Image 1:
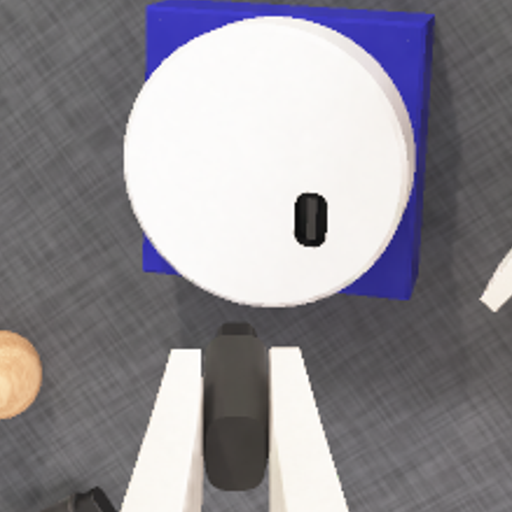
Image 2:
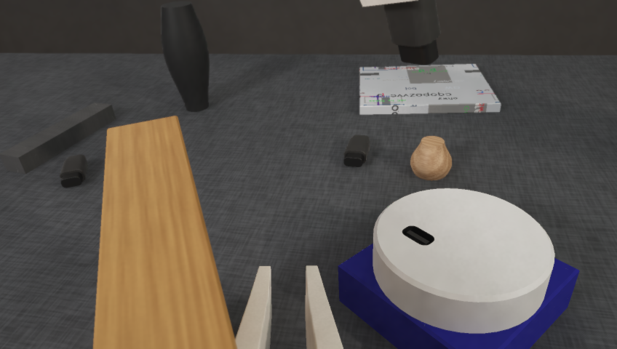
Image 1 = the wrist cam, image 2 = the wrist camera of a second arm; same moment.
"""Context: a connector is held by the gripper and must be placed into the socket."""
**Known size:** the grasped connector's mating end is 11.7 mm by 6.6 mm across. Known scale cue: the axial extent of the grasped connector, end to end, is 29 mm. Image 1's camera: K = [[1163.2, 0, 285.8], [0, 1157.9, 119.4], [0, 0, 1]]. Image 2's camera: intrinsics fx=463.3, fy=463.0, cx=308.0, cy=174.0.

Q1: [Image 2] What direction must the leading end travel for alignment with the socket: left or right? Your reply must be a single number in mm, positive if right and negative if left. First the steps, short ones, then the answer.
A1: Leading end at (419, 58), socket at (418, 235)
Gap along the axis ≈ 67.3 mm
Pushed straight in, it lands at (408, 231)
Its miss has a component of 9.8 px left
Scale that way ≈ 2.72 px/mm
Offset = 9.8 / 2.72 = 3.6 mm
=> 3.6
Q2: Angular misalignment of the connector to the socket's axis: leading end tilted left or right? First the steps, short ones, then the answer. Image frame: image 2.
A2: Leading end at (419, 58)
10 mm back along its center line: (413, 28)
If it were straight, that would be at (421, 25)
The difference has a component of 7.8 px left
At about 3.51 px/mm, that's 7.8 / 3.51 = 2.2 mm
Its back end leans asin(2.2 / 10) = 13° that way, so its leading end points right
=> right
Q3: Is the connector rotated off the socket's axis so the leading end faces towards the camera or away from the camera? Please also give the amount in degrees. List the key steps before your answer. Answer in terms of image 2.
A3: If it were straight, the connector would be seen about 72° from end-on
It's seen about 64° from end-on
Its back end leans 72 - 64 = 8° towards the camera, so its leading end points away from the camera
=> 8° away
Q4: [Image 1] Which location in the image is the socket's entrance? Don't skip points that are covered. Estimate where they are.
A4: (310, 220)
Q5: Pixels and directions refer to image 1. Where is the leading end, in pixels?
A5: (236, 353)
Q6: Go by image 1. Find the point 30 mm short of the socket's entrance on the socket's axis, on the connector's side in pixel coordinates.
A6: (280, 261)
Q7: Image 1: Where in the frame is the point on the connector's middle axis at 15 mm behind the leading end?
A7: (236, 400)
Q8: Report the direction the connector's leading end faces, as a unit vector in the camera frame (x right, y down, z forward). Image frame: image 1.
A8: [-0.04, -0.29, 0.96]
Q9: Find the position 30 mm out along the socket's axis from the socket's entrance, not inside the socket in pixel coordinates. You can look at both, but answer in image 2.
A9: (423, 167)
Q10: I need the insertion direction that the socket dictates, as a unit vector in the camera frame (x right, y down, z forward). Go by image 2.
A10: [0.06, 0.85, 0.53]
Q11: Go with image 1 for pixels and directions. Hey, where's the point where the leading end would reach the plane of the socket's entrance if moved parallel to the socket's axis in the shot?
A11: (314, 236)
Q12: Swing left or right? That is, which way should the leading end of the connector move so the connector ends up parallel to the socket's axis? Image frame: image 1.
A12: right
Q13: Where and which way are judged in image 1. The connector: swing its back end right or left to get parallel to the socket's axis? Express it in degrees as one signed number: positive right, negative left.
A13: -14
